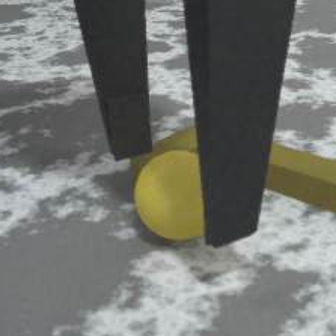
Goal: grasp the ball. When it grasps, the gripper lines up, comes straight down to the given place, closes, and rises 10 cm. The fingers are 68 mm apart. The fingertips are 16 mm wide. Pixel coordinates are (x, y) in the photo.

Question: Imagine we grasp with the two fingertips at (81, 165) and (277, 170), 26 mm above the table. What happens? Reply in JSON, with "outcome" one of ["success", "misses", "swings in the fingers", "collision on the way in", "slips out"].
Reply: {"outcome": "slips out"}
